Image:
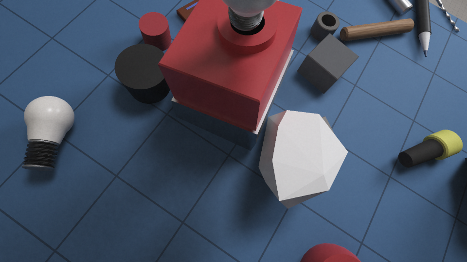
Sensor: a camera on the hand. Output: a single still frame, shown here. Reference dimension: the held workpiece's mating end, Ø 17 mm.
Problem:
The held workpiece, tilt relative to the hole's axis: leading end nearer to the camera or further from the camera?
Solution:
Further
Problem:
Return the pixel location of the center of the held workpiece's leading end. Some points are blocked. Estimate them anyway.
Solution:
[245, 15]
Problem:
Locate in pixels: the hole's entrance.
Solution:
[247, 21]
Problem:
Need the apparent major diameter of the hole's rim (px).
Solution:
35
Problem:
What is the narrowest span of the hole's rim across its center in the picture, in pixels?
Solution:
27
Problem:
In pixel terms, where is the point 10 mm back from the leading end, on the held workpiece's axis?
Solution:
[246, 5]
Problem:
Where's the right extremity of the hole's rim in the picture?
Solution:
[264, 21]
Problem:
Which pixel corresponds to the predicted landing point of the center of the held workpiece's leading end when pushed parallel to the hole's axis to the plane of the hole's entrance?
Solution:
[245, 22]
